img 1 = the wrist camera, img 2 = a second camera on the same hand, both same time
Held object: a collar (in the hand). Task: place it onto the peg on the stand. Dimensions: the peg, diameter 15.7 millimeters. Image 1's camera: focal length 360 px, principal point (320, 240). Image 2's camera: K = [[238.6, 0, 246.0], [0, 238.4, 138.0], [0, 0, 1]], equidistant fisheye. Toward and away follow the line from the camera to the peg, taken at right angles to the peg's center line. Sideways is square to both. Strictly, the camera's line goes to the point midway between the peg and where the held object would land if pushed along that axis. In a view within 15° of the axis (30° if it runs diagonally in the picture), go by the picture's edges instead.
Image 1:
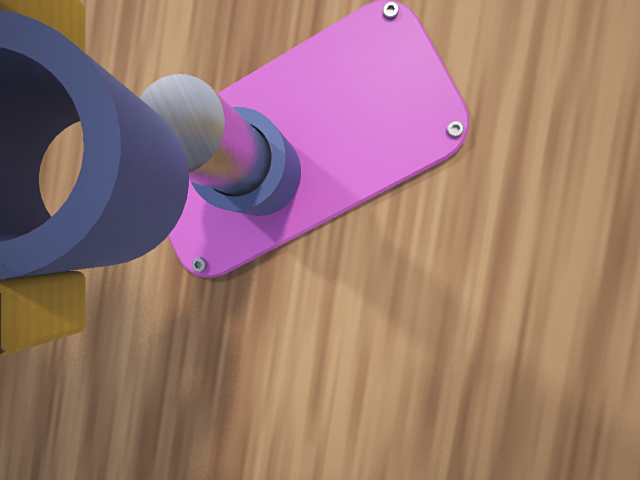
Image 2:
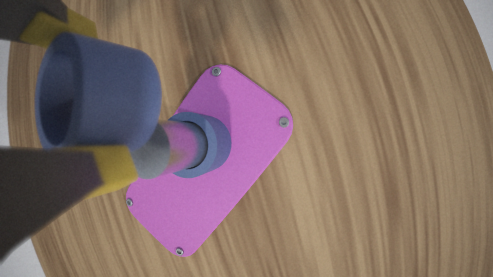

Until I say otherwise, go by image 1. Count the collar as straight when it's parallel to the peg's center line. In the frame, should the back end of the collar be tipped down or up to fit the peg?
down
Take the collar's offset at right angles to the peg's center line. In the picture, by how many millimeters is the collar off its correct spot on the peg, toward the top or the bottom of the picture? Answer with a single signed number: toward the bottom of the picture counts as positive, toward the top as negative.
+11 mm
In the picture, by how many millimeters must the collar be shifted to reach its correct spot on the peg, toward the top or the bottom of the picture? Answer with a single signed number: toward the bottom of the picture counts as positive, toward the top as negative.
-11 mm
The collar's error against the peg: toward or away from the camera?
Away
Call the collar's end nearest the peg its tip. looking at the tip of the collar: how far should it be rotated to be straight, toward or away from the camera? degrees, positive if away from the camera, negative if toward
-9°
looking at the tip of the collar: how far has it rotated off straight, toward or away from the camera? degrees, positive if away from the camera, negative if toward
+9°
